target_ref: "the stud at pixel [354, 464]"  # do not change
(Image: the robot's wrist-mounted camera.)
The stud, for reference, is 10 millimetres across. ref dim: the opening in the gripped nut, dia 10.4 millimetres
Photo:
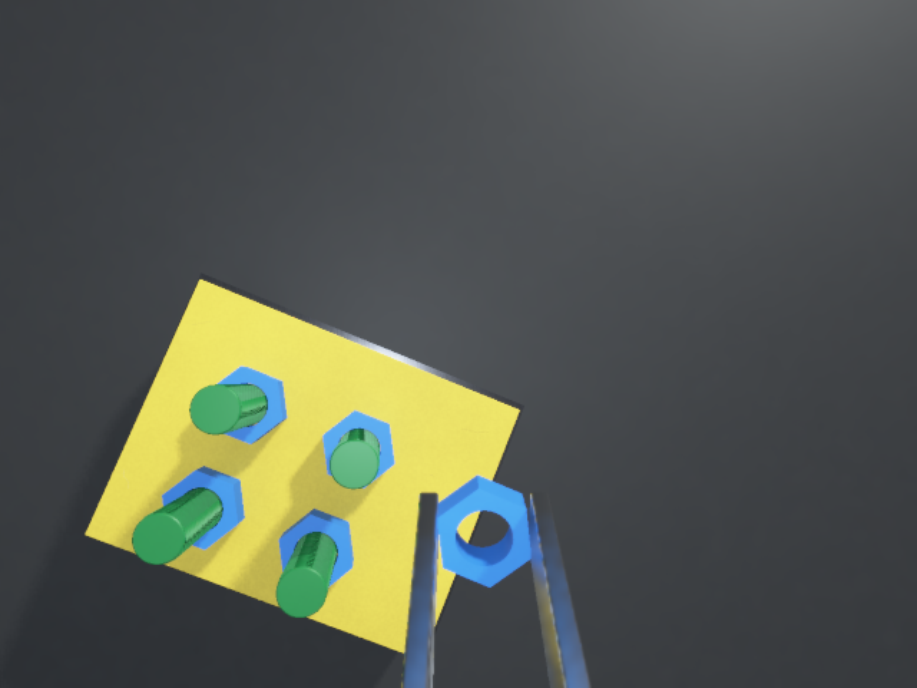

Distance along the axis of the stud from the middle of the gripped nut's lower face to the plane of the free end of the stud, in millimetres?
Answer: Hard to tell when looking along the axis: roughly 0 to 13 mm. A look from the side would help.
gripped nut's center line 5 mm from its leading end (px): x=483, y=531
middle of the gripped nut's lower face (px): x=482, y=521
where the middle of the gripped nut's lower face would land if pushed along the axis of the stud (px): x=479, y=516

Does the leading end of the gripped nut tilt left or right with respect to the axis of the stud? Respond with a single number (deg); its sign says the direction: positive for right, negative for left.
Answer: 6

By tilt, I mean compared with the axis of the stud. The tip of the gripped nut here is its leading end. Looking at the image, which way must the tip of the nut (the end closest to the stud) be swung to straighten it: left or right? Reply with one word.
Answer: left

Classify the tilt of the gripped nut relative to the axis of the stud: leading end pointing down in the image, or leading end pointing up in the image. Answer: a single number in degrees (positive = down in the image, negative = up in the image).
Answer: -10
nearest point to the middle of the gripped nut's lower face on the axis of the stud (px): x=353, y=467
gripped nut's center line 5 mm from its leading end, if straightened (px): x=486, y=526
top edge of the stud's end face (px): x=354, y=439

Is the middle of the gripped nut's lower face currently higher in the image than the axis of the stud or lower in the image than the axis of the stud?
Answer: lower

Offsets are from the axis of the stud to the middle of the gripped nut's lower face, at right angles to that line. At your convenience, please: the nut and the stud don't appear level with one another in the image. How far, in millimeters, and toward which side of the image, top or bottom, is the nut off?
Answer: Toward the bottom, 10 mm
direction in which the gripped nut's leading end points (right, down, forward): [0.00, -0.11, 0.99]

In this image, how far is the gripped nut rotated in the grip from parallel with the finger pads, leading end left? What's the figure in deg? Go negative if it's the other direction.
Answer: 0
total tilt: 12°
